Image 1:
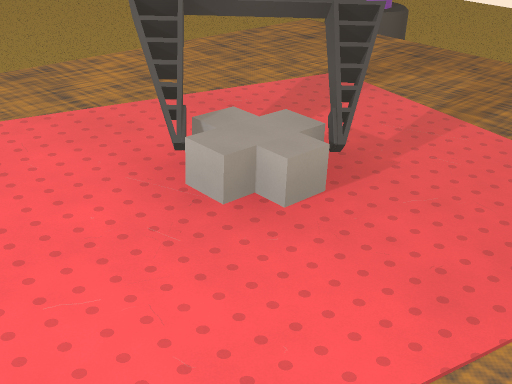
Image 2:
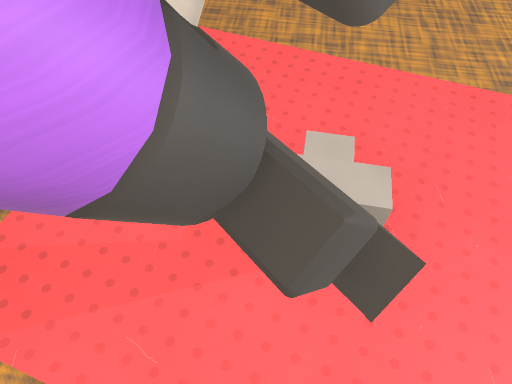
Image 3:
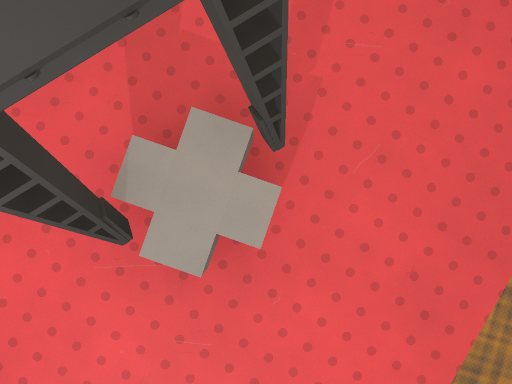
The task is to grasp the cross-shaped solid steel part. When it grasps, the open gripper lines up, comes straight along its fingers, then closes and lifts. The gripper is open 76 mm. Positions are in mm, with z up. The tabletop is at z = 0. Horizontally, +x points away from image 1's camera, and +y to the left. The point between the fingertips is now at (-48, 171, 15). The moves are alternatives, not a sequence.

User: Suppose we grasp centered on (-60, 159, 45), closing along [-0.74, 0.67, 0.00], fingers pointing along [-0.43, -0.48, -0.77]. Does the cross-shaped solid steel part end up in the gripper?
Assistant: No

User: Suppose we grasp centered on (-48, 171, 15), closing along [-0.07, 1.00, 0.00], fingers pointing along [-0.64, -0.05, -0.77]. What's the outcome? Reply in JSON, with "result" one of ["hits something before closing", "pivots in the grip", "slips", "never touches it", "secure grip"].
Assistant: {"result": "secure grip"}

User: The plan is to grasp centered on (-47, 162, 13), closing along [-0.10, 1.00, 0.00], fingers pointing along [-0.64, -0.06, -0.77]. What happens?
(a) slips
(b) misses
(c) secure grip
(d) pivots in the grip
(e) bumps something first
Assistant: e

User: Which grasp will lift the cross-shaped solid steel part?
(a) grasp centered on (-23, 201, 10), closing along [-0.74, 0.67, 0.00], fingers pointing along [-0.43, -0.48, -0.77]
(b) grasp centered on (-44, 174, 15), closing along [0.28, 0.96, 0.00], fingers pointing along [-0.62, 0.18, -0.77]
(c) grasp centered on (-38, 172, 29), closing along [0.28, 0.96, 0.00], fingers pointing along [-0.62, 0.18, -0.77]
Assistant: (b)
